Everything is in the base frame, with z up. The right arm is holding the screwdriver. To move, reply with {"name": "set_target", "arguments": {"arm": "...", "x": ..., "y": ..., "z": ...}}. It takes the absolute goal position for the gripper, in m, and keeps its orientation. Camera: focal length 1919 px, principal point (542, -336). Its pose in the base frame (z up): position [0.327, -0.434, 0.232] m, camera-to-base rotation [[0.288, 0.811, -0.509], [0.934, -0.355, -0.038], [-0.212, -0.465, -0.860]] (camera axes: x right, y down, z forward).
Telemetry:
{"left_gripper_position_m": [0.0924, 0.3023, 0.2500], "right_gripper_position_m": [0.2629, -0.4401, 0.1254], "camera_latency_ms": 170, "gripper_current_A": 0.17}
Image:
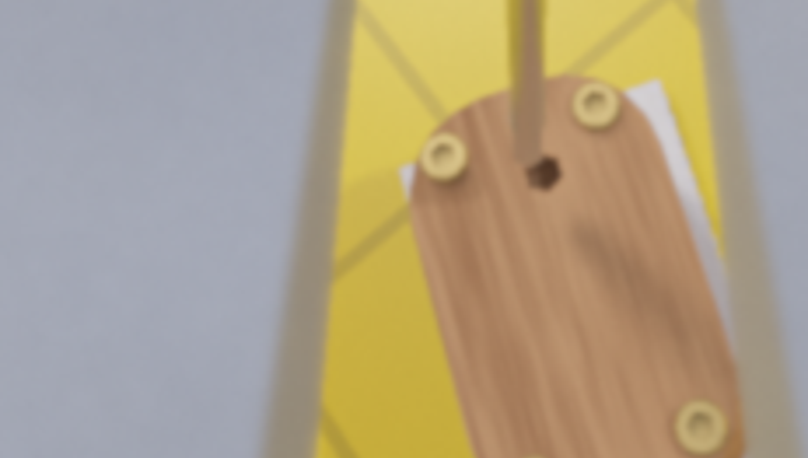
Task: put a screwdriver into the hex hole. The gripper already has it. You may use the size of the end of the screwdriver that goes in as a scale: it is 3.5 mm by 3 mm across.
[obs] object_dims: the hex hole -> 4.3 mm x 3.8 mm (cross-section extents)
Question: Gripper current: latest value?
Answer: 0.17 A

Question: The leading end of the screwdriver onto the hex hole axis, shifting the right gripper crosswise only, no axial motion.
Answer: {"name": "set_target", "arguments": {"arm": "right", "x": 0.2621, "y": -0.4397, "z": 0.1254}}
